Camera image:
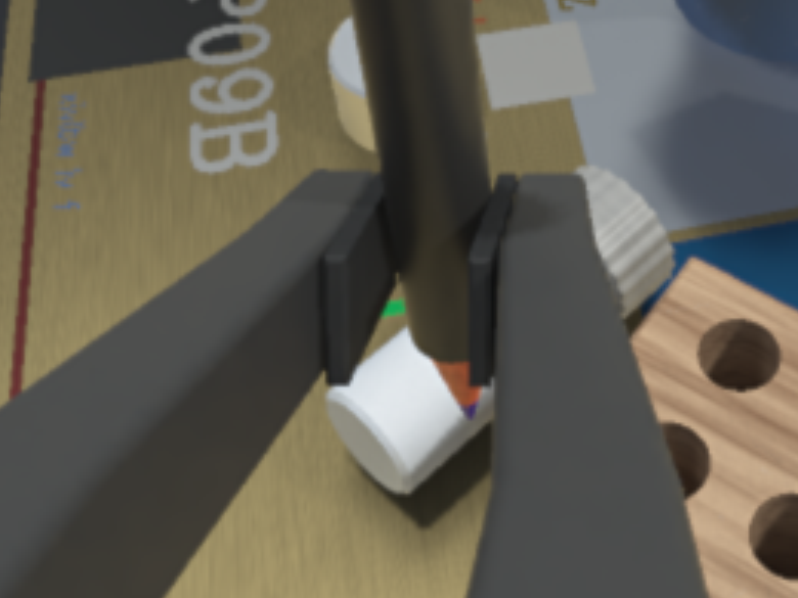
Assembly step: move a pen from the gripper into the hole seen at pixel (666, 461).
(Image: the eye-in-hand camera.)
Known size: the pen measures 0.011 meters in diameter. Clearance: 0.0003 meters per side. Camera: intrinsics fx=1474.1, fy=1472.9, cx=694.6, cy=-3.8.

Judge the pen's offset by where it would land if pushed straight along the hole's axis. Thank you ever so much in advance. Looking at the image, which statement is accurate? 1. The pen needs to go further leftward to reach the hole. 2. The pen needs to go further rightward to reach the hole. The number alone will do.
2
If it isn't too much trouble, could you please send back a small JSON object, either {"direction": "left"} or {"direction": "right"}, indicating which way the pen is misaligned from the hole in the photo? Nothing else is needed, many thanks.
{"direction": "left"}
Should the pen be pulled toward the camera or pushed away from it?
pulled
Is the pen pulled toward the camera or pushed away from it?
pushed
